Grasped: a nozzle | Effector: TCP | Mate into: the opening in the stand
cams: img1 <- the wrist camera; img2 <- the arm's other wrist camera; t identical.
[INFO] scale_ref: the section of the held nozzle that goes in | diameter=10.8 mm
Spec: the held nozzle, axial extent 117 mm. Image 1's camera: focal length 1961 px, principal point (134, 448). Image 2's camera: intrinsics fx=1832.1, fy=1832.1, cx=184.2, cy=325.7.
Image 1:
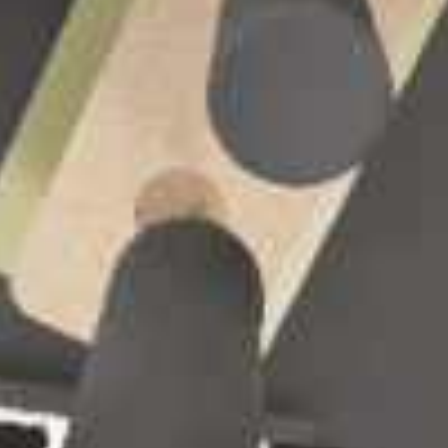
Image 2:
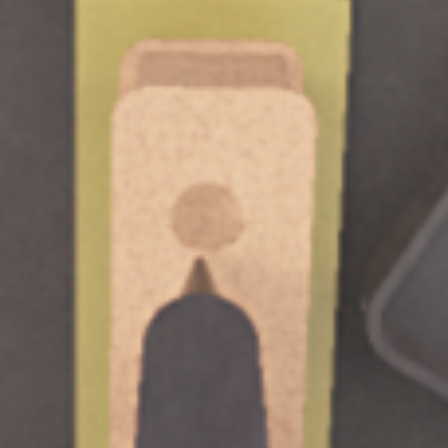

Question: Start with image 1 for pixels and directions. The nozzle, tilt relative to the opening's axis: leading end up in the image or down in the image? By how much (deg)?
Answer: 0°
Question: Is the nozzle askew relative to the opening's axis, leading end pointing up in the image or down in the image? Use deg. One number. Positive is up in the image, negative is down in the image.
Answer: 0
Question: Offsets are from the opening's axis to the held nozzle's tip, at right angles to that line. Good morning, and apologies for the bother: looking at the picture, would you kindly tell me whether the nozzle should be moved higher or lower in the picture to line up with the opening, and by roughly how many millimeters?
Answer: Lower, by 3.1 mm
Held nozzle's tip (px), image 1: (198, 210)
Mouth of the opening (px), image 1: (180, 213)
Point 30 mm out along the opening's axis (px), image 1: (169, 272)
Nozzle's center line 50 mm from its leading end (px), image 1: (181, 324)
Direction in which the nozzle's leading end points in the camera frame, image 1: [0.07, -0.35, 0.94]
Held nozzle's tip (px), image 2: (199, 262)
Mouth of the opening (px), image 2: (207, 218)
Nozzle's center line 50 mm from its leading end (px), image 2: (201, 381)
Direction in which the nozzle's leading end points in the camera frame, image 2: [0.00, -0.35, 0.94]
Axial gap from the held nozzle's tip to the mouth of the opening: 11.2 mm
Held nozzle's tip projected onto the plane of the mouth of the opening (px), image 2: (199, 241)
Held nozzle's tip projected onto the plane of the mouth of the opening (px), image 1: (201, 190)
